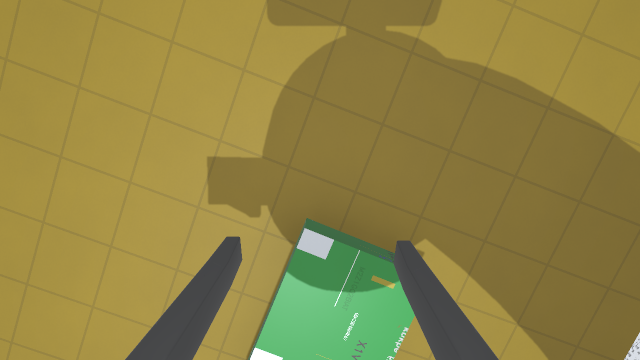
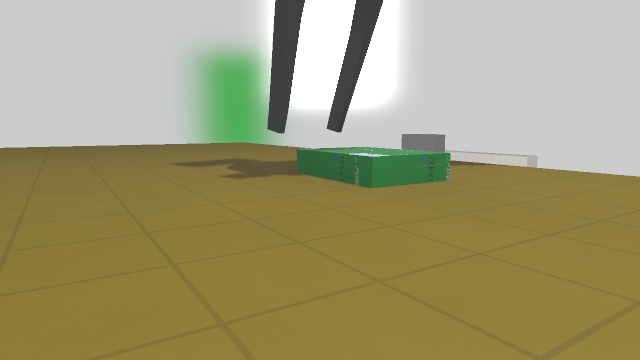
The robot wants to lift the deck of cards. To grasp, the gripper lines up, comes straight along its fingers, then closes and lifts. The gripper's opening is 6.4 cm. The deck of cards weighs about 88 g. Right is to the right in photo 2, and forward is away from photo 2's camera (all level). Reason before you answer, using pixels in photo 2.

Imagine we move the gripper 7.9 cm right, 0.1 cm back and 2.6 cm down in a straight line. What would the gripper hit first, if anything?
Path of the gripper's tip: [307, 130] to [409, 164]
Height above the table: 3.2 cm to 0.7 cm
After 4.0 cm, a finger hits the deck of cards at [335, 151].
Answer: The deck of cards
